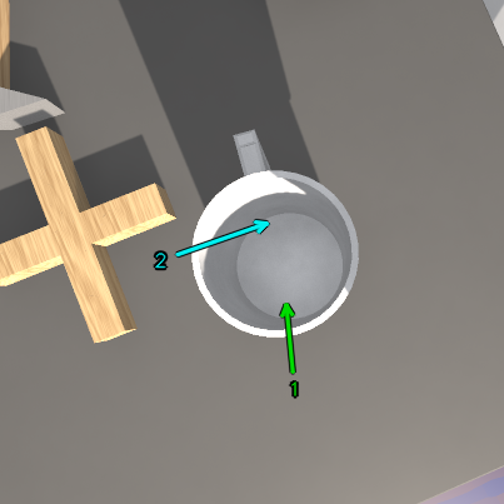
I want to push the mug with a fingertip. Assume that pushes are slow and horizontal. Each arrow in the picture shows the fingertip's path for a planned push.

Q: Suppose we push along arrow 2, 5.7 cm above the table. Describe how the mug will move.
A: It slides, and turns clockwise by about 35° (seen from above).
